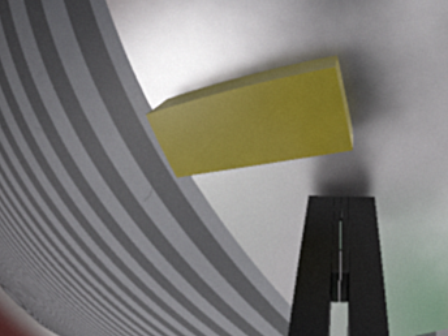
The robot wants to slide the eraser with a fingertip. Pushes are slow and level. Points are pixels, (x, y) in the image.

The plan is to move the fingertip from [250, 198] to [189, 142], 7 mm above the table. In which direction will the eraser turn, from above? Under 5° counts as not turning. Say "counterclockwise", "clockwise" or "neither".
clockwise
